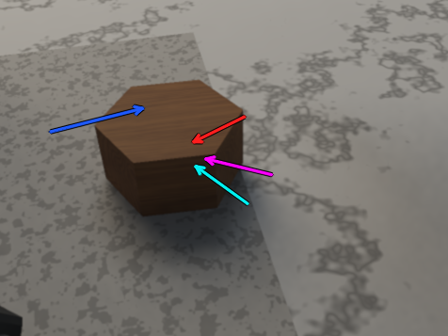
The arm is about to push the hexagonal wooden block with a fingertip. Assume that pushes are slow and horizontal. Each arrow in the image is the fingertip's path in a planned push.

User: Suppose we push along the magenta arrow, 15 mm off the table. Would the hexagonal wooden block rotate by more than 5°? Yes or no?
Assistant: No
